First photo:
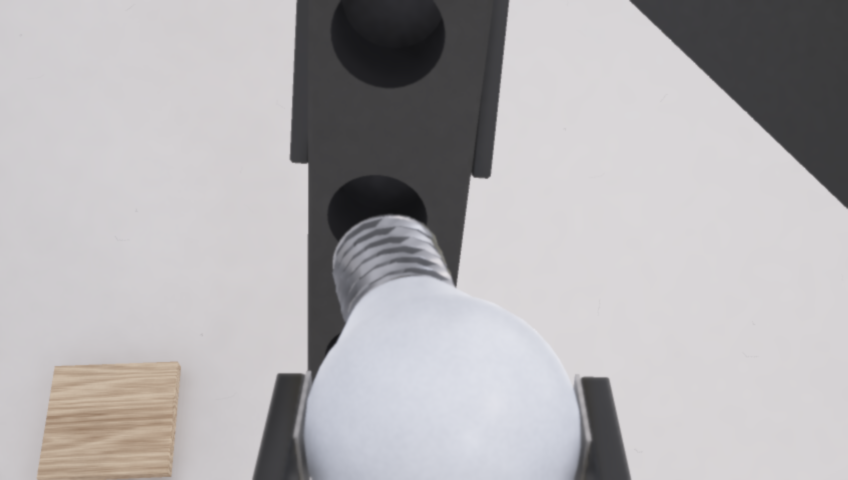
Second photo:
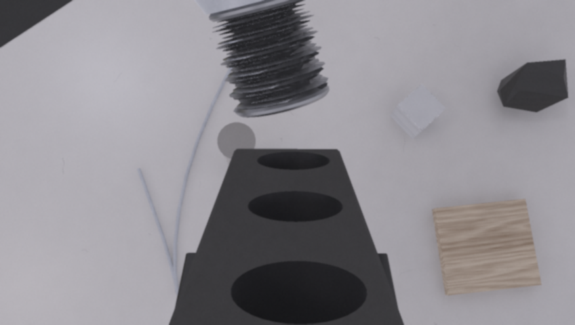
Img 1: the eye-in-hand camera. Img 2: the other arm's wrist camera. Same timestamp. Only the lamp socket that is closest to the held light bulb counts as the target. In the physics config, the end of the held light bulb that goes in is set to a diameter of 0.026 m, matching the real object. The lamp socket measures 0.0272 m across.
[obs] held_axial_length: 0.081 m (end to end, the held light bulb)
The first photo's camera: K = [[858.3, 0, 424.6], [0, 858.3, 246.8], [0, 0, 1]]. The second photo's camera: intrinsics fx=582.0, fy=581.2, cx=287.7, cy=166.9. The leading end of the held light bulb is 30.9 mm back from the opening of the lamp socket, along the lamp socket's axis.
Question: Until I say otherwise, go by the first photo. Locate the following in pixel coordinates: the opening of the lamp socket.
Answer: (377, 218)
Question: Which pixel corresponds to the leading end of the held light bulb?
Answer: (385, 258)
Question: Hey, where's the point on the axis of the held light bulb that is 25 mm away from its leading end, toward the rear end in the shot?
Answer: (406, 323)
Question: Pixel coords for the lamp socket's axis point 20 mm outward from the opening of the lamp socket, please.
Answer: (371, 261)
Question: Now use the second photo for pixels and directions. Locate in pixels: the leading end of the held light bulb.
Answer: (282, 103)
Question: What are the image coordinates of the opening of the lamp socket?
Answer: (295, 205)
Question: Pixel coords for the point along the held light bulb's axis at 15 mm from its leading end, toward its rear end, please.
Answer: (268, 45)
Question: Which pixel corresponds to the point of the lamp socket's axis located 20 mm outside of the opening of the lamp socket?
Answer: (295, 137)
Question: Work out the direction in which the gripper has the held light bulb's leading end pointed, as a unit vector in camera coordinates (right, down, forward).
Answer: [0.24, 0.93, 0.29]
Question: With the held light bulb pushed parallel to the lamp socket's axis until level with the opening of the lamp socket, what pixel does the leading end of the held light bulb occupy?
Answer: (282, 216)
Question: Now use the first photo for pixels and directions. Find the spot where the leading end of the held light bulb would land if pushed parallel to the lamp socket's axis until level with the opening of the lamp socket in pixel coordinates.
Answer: (392, 190)
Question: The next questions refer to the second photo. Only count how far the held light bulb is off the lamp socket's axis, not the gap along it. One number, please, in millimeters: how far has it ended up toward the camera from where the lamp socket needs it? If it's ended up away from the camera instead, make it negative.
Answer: +9.2 mm
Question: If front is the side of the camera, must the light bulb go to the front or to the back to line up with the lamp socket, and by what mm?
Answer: To the back, 9.2 mm.
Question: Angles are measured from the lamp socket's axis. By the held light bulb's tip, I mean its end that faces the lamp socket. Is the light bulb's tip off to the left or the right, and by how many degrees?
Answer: The right, 14°
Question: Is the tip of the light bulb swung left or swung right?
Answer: It's swung right.
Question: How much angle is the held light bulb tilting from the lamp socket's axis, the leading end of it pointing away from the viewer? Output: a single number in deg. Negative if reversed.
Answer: 2
